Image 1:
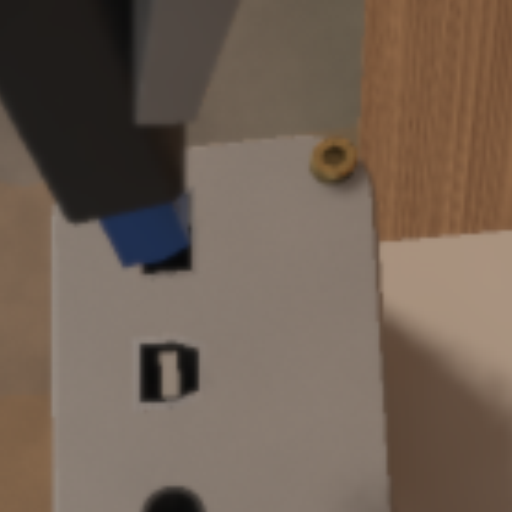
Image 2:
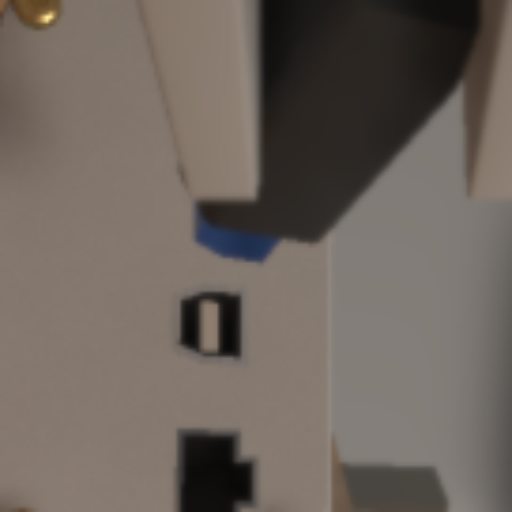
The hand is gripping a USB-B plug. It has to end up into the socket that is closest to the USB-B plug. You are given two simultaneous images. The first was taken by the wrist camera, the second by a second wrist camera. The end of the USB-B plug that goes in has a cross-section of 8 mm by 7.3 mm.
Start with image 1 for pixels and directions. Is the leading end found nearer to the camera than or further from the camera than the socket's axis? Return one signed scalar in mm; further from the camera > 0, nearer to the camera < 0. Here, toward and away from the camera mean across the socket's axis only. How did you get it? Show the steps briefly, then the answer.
Image 1: leading end at (155, 230), socket at (169, 371)
Image 2: leading end at (228, 220), socket at (210, 324)
Let g be the gap along the axis, d the offset away from image 1's camera, and s the offset to the right in image 1
s ≈ 0.0 mm
In image 1 it looks 14.9 mm out along the axis: 0.44 g + 0.9 d = 14.9
In image 2 it looks 10.3 mm out along the axis: 0.38 g - 0.91 d - 0.18 s = 10.3
Solving: g = 30.8 mm, d = 1.5 mm
Answer: 1.5

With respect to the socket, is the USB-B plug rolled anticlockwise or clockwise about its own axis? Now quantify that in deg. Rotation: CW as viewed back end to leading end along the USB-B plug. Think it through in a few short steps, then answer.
Across its leading end, its midline runs from (123, 237) to (189, 223)
Matched to the socket, that would run from (123, 237) to (189, 223)
So it's rolled about 0°
Answer: 0°

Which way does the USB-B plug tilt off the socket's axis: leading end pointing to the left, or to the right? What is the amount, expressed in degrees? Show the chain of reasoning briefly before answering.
Leading end at (155, 230)
30 mm back along its center line: (65, 23)
If it were straight, that would be at (136, 25)
The difference has a component of 71.3 px to the left
At about 12.05 px/mm, that's 71.3 / 12.05 = 5.9 mm
Its back end leans asin(5.9 / 30) = 11° that way, so its leading end points to the right
Answer: right, 11°

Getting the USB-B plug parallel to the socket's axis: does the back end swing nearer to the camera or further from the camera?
nearer
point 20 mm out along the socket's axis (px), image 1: (161, 295)
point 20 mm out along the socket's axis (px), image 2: (220, 254)
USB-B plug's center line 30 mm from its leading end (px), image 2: (331, 67)
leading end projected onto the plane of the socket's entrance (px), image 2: (210, 335)
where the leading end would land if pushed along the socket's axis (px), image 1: (168, 361)

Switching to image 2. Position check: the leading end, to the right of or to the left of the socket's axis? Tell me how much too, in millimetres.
right, 0.3 mm
